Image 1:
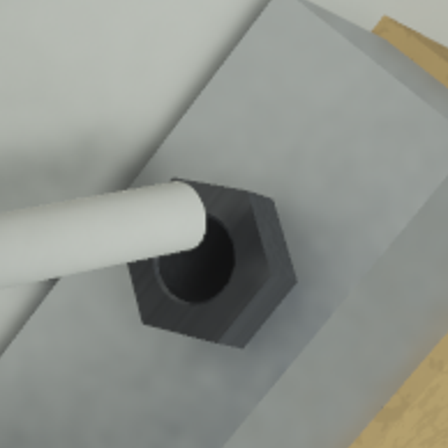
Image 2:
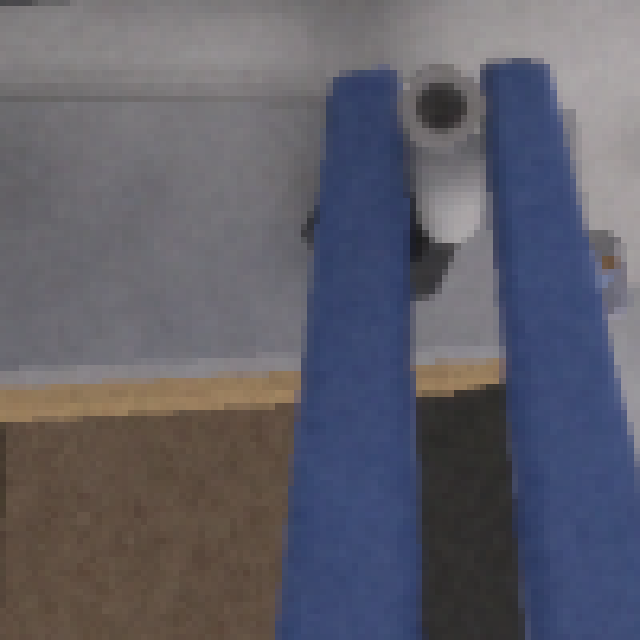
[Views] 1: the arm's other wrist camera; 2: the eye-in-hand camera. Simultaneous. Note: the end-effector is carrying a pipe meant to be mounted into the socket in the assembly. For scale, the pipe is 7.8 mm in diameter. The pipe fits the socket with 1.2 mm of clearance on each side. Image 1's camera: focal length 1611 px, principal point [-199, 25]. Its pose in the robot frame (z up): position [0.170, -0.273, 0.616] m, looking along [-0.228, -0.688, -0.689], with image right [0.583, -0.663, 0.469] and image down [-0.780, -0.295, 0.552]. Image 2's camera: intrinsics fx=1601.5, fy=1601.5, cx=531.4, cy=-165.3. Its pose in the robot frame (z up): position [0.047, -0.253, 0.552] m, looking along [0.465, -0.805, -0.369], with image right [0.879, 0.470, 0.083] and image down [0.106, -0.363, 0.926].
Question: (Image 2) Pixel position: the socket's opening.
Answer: [393, 224]

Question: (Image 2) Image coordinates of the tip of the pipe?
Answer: [450, 211]

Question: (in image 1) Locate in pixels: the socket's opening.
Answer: [193, 258]

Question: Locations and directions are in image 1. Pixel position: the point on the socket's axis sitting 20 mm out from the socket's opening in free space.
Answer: [95, 232]

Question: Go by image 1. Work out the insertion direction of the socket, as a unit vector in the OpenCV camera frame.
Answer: [0.70, 0.24, 0.67]

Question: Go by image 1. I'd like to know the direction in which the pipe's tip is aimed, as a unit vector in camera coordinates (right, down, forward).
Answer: [0.85, -0.08, 0.52]

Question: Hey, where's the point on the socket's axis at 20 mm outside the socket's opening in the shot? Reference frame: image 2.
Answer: [449, 196]

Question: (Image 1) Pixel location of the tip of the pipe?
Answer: [180, 215]

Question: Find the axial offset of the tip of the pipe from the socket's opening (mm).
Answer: 7.8

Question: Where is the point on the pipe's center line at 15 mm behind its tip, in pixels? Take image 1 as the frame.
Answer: [81, 235]

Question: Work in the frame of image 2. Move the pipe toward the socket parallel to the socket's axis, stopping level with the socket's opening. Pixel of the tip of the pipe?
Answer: [428, 222]

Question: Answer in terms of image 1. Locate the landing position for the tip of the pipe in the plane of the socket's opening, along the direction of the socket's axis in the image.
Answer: [216, 226]

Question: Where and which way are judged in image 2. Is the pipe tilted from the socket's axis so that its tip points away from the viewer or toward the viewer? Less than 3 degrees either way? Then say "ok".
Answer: Away

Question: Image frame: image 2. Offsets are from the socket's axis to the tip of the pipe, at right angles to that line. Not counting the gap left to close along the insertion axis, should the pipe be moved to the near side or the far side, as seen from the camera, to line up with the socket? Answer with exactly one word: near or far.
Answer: near

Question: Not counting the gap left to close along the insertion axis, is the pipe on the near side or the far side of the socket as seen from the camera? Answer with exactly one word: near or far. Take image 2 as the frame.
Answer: far

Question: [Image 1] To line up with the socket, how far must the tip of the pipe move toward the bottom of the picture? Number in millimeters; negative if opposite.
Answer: 4.4

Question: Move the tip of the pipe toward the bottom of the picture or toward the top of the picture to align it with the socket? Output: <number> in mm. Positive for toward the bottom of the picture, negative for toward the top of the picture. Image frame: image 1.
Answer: 4.4

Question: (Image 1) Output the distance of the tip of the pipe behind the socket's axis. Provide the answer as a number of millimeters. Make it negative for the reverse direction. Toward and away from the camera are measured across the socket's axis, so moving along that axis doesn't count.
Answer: -2.0

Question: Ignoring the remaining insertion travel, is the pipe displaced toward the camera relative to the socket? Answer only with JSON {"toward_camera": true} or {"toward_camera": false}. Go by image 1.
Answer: {"toward_camera": true}
